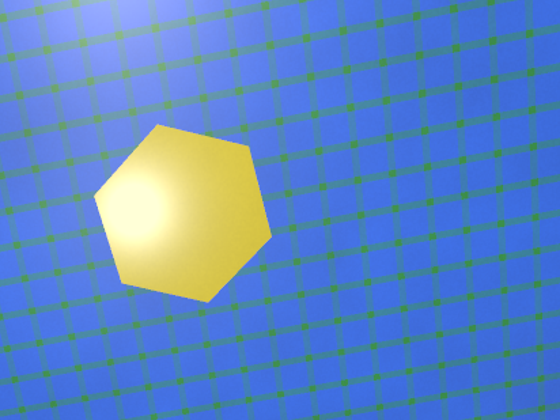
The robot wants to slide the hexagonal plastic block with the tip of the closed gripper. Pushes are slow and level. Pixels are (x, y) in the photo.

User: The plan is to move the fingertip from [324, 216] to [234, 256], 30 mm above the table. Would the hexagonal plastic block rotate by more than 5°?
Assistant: Yes.
